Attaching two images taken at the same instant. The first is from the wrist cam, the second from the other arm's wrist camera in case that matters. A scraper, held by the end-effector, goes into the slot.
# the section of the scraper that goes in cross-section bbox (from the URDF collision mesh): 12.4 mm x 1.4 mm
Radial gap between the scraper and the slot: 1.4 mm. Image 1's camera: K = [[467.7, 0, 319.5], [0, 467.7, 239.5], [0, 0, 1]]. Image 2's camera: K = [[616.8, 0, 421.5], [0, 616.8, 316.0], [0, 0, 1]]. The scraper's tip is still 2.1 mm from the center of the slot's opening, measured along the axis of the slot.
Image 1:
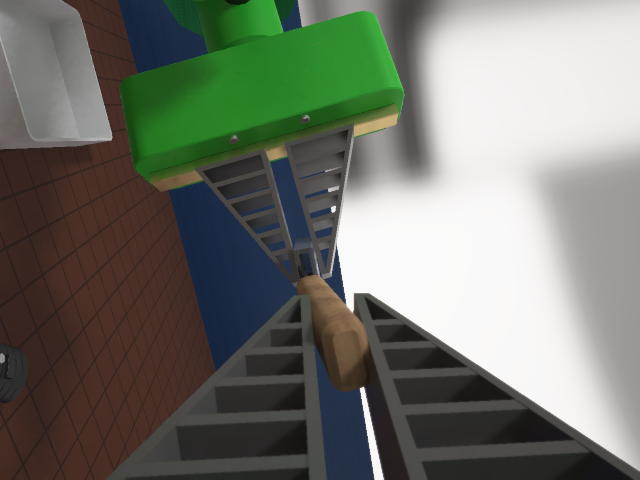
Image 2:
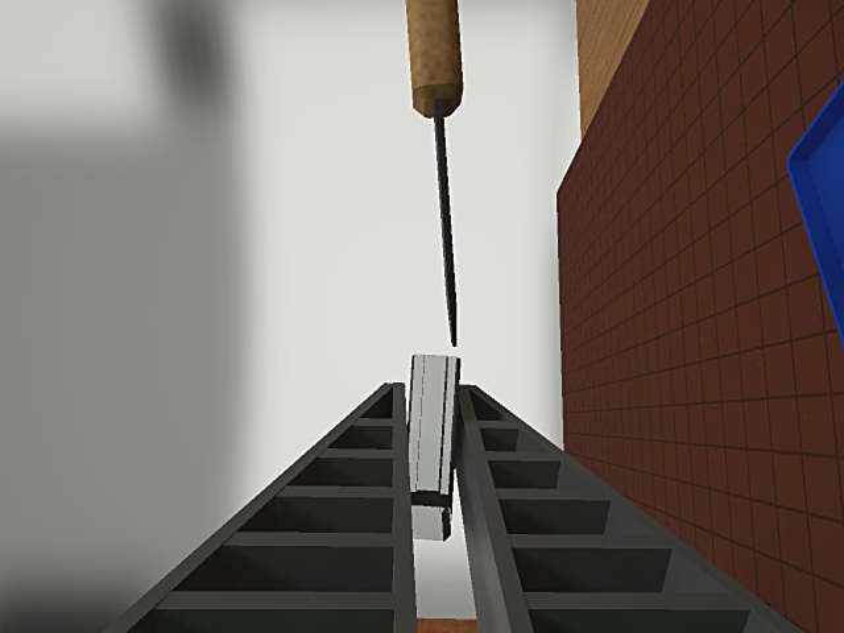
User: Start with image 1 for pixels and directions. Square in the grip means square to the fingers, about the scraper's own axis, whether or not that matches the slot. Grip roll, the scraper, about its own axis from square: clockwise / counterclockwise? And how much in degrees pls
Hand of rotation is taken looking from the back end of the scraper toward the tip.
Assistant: 11° counterclockwise
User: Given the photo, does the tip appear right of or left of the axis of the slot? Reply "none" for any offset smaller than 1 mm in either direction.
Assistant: Left
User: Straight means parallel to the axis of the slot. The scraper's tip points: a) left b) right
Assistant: a
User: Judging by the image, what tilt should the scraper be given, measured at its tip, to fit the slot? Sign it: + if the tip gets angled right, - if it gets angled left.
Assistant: 6°
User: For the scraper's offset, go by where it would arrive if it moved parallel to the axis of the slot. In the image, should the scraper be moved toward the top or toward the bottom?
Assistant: Top
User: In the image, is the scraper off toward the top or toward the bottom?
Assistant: Bottom
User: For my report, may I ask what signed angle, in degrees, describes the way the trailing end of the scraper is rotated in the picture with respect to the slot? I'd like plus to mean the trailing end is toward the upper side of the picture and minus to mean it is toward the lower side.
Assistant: +6°
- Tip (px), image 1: (300, 276)
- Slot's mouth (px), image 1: (307, 270)
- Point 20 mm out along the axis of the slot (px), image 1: (306, 283)
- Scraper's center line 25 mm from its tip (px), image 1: (306, 287)
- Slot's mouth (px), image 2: (435, 355)
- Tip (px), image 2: (454, 345)
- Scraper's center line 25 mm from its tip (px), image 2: (445, 210)
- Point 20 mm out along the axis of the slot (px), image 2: (442, 247)
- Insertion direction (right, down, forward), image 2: [-0.06, 1.00, -0.04]
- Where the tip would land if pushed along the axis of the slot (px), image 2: (453, 356)
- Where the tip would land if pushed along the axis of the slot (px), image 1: (300, 275)
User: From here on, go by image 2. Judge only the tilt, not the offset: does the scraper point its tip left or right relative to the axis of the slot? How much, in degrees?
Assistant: 7° right
